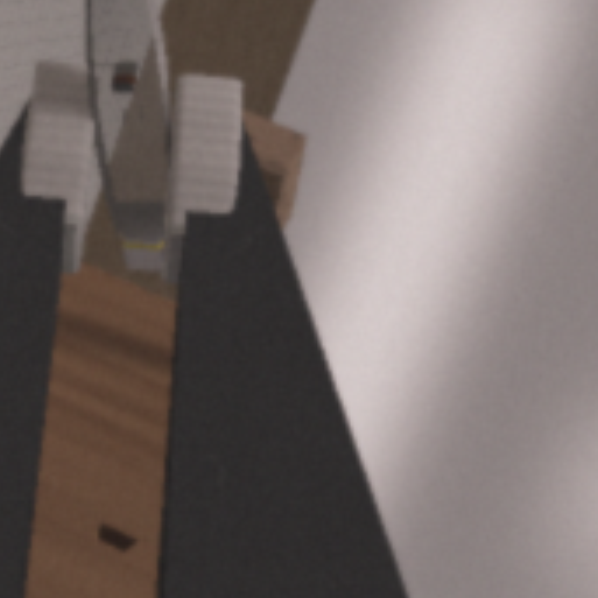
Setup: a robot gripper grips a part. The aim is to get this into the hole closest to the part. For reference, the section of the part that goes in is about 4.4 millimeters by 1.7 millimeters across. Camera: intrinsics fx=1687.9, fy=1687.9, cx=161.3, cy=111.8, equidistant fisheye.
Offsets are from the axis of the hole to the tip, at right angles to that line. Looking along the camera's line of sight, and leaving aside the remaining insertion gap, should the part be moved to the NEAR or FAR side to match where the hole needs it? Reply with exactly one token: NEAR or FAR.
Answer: NEAR

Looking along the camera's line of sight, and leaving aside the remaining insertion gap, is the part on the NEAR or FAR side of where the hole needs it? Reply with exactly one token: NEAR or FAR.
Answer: FAR

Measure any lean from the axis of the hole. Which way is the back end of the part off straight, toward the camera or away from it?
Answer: Away from the camera, by 3.8°.

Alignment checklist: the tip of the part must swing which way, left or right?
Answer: left

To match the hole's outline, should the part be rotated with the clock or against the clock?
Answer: with

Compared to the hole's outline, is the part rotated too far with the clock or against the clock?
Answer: against
